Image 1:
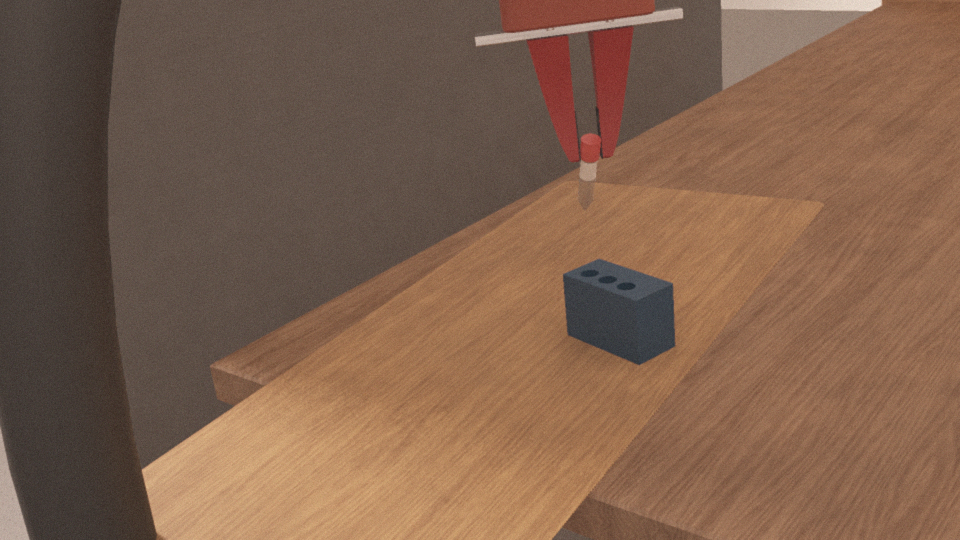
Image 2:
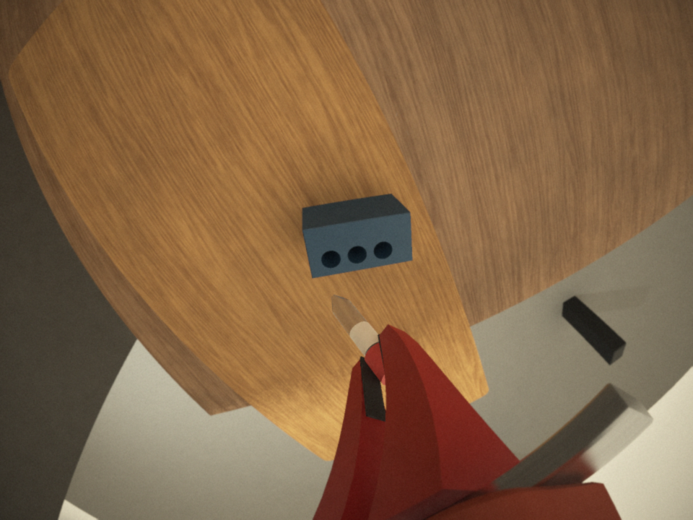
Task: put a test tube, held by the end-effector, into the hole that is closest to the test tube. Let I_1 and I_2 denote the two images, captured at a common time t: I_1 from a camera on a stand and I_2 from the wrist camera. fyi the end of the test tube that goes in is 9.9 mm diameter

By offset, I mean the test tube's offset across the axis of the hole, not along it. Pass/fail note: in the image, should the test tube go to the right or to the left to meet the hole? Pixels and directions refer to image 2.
To the right
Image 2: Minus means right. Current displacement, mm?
2.2 mm
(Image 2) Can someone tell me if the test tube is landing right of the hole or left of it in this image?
It's landing left of it.
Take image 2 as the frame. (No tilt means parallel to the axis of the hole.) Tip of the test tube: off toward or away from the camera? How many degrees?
Toward, 8°
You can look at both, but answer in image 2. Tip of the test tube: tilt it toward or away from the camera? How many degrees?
Away, 8°
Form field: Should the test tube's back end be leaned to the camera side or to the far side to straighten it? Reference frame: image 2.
The back end should be leaned 8° to the camera side.
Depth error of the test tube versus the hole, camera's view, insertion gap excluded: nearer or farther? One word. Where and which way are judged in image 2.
nearer
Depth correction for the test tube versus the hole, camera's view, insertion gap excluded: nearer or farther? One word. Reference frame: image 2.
farther
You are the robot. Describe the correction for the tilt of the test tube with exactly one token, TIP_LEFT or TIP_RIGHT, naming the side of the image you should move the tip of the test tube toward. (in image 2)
TIP_RIGHT
